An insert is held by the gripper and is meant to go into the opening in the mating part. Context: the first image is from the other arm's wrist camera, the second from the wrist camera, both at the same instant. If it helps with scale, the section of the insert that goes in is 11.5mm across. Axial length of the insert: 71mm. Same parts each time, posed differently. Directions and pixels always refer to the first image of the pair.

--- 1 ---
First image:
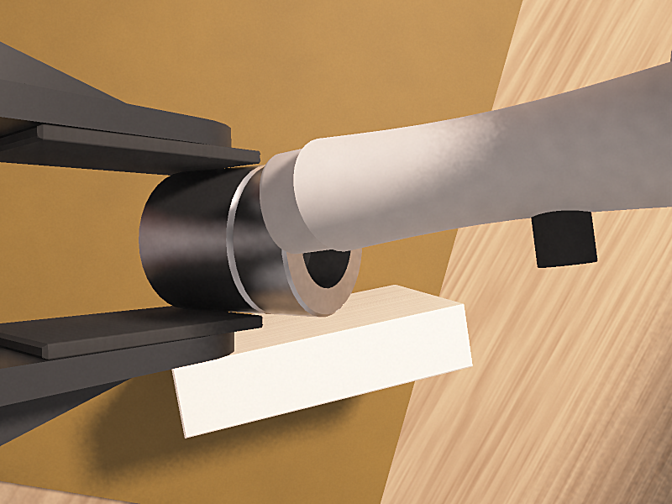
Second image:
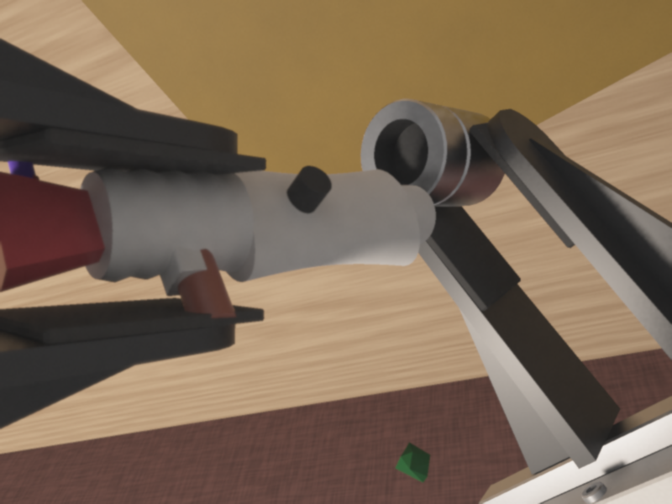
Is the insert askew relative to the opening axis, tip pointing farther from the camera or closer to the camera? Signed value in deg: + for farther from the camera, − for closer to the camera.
-5
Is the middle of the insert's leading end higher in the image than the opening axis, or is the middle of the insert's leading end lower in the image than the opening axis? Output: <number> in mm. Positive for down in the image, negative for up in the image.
-4
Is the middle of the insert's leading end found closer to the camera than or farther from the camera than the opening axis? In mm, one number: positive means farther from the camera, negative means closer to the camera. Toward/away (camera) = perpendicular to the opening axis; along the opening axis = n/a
-12
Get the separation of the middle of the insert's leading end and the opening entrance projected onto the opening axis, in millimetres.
2

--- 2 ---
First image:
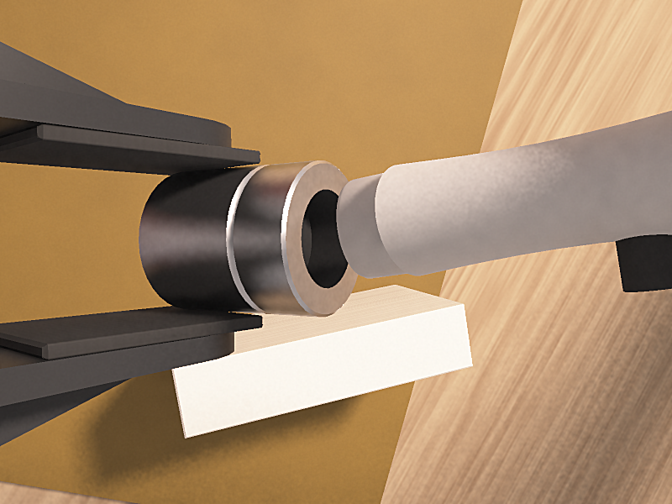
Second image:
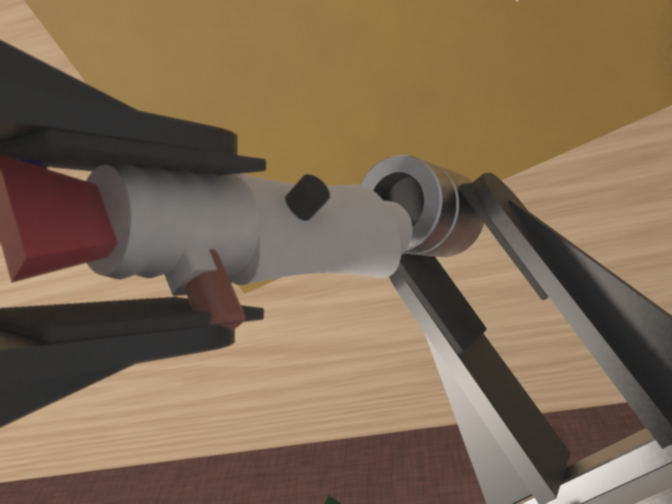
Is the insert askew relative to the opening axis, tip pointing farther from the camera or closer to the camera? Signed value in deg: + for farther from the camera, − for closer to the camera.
-2
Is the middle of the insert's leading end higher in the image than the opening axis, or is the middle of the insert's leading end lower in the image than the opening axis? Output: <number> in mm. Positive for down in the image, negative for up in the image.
-1
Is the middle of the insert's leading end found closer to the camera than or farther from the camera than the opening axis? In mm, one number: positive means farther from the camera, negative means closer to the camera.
-7
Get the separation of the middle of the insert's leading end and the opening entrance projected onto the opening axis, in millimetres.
9

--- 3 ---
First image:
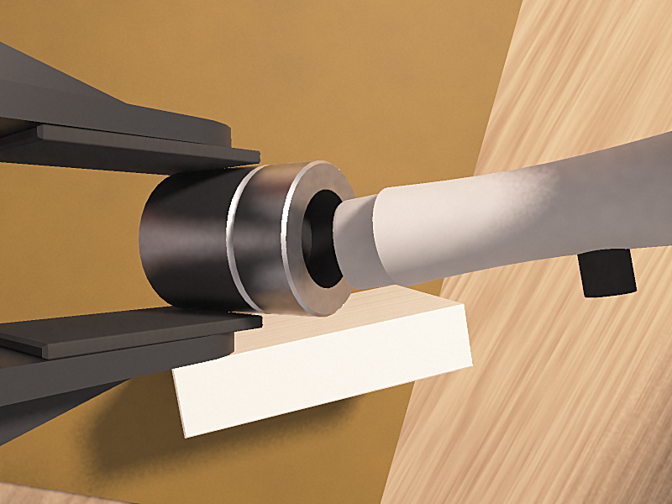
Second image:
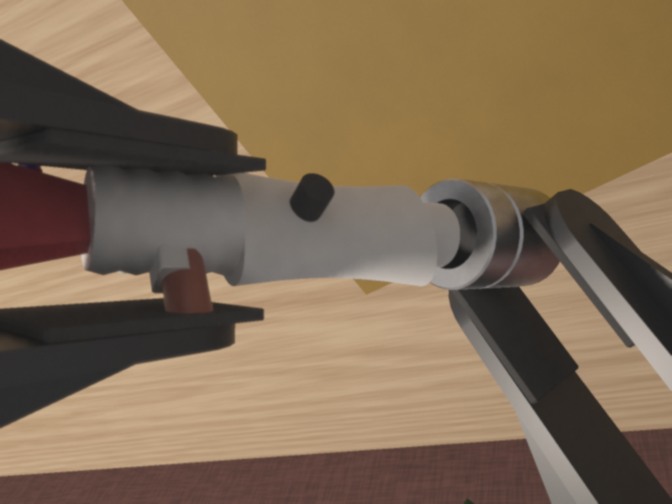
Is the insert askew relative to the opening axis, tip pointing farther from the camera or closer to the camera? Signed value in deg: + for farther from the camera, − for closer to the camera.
-8
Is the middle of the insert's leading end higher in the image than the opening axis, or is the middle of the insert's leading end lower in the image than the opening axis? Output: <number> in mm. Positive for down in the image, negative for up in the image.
1
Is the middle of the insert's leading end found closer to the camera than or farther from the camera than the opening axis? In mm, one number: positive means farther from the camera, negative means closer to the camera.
-1
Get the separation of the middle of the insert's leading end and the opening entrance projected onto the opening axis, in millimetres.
4

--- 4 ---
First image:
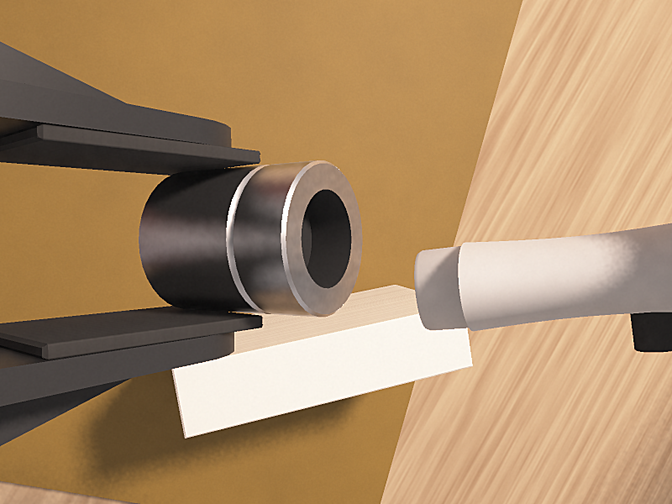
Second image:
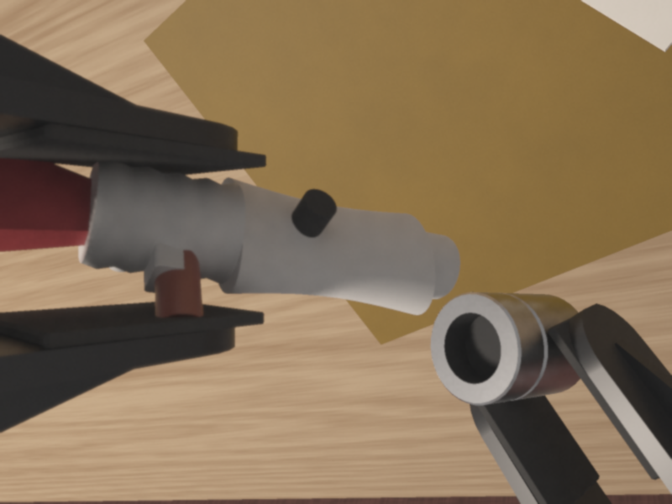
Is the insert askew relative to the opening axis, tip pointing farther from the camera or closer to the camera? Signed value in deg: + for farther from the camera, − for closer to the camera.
-10
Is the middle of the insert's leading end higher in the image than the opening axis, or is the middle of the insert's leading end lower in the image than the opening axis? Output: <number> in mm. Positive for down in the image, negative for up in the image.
7
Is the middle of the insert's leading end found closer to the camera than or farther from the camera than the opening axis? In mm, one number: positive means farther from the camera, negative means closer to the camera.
13
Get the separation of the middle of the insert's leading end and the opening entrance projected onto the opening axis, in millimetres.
8

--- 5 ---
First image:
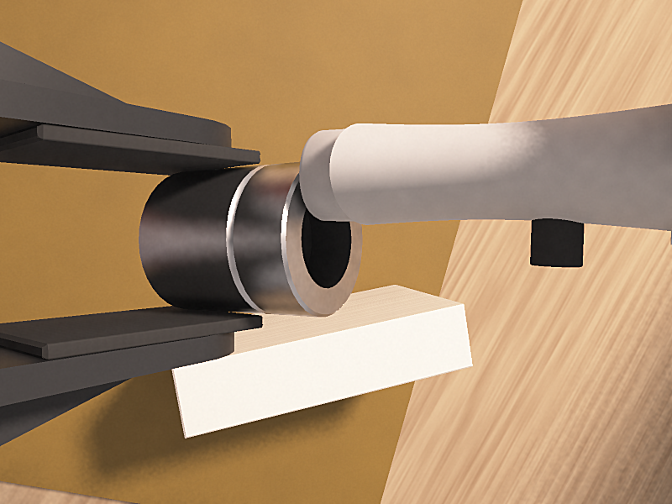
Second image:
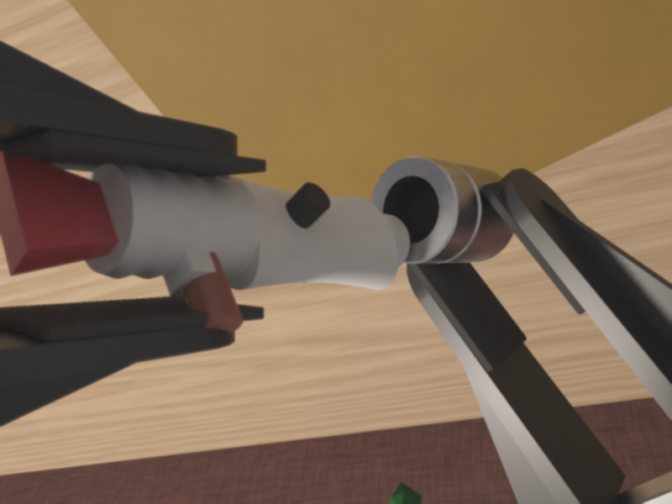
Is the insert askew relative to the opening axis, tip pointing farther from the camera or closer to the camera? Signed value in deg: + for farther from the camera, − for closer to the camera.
-2
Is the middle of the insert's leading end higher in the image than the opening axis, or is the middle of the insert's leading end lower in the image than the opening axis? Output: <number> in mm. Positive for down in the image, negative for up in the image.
-8
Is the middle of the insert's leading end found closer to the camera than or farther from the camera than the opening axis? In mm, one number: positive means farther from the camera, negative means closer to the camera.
-2
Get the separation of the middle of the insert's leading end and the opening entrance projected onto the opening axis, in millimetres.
0
